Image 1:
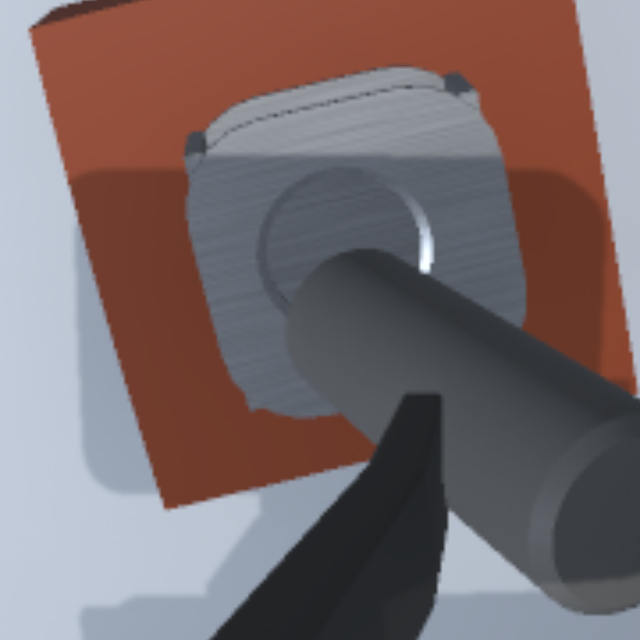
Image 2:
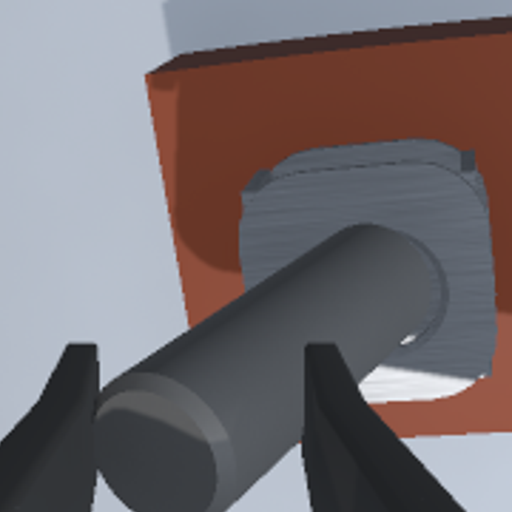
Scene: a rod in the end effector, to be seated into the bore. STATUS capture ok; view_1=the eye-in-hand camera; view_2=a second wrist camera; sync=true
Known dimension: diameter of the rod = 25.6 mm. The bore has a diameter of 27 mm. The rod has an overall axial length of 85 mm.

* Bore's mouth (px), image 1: (344, 252)
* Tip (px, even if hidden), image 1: (354, 321)
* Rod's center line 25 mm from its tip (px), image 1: (416, 366)
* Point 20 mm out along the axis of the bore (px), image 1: (354, 287)
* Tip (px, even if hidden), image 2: (376, 281)
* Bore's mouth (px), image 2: (379, 294)
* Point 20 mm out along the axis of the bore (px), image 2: (371, 327)
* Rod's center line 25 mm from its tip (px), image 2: (325, 321)
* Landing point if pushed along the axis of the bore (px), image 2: (381, 260)
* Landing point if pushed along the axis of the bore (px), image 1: (347, 296)
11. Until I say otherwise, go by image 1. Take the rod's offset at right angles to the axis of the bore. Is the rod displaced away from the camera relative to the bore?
Yes
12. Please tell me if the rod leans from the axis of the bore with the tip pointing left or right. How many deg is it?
Left, 17.0°
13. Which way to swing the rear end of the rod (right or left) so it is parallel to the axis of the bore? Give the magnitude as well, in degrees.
Left, 17.0°
